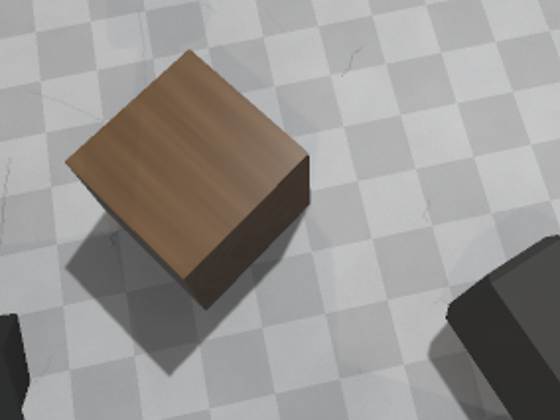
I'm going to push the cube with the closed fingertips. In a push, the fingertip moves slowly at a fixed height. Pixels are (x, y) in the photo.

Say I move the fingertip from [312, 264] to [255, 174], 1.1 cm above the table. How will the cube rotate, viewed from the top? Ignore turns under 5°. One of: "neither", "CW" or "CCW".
CCW
